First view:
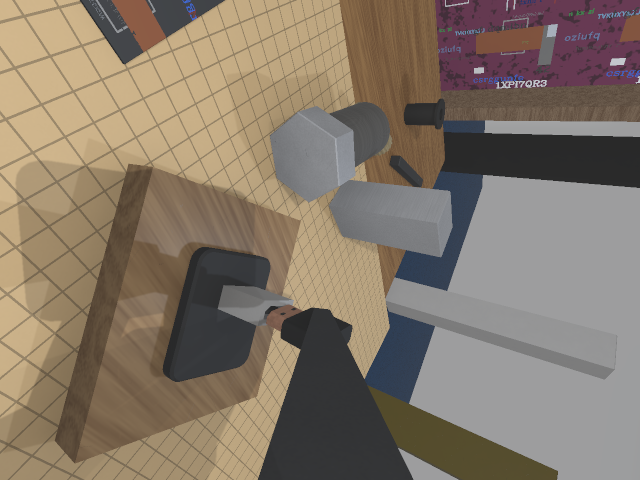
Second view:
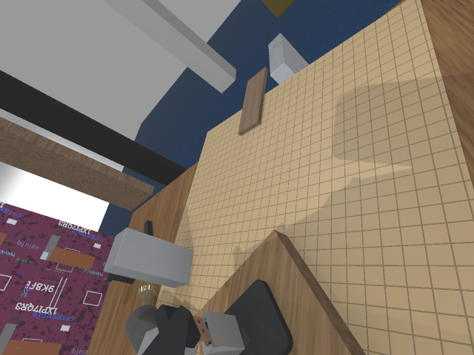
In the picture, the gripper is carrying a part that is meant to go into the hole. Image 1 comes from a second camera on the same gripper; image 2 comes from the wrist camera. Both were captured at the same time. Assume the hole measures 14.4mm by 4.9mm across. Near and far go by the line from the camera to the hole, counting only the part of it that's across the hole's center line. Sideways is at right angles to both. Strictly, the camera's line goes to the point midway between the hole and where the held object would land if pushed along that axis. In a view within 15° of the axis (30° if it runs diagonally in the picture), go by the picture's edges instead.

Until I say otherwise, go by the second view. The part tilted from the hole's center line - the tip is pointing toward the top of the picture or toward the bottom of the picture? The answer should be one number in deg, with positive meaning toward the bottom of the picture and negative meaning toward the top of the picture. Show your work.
Tip at (204, 330)
20 mm back along its center line: (174, 325)
If it were straight, that would be at (172, 326)
The difference has a component of 1.2 px toward the top of the picture
At about 2.39 px/mm, that's 1.2 / 2.39 = 0.5 mm
Its back end leans asin(0.5 / 20) = 1° that way, so its tip points toward the bottom of the picture
=> 1
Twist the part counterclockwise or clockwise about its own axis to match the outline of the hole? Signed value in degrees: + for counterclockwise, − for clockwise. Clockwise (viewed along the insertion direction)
-16
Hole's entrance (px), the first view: (276, 312)
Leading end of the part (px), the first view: (279, 312)
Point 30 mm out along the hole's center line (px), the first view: (346, 339)
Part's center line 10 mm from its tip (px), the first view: (299, 322)
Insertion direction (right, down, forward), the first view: [-0.83, -0.19, 0.52]
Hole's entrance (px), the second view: (205, 332)
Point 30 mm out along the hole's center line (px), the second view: (154, 325)
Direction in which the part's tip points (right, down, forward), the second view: [0.68, 0.48, 0.56]
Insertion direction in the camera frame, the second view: [0.74, 0.43, 0.52]
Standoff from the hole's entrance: 0.6 mm
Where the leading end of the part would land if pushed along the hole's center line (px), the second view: (205, 330)
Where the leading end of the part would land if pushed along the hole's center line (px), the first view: (278, 312)
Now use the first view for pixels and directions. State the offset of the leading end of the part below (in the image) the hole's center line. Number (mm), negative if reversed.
-0.2
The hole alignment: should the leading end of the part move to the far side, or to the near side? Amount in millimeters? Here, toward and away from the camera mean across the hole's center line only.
Near side, 0.7 mm
